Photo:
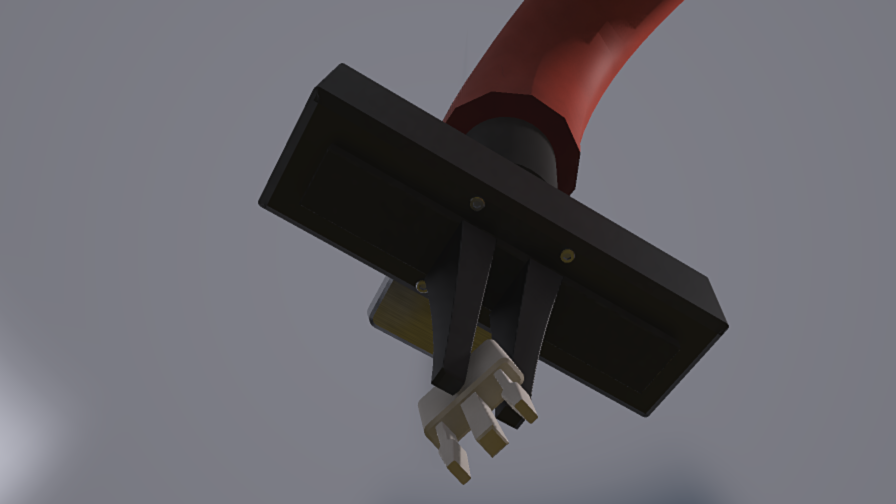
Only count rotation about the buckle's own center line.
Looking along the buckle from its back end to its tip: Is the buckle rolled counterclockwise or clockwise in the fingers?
counterclockwise
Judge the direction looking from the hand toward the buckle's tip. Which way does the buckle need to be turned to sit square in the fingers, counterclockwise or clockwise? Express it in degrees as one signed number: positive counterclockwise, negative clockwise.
-18.7
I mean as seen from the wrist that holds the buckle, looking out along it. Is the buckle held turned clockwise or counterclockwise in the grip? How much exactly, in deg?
counterclockwise, 18.7°
